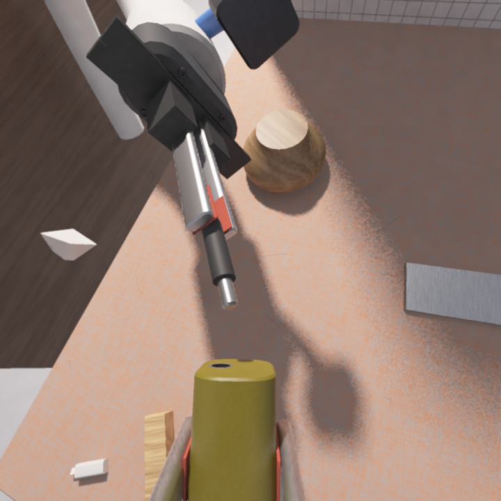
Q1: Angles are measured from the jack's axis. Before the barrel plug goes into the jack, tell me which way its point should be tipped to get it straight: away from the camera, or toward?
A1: Away

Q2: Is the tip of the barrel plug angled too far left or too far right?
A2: Too far right

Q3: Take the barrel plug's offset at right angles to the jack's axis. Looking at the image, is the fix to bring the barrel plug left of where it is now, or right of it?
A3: The fix is to bring it left.

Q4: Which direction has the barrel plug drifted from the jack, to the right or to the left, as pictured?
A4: It has drifted to the right.

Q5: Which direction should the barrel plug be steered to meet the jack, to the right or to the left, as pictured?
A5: It should be steered to the left.
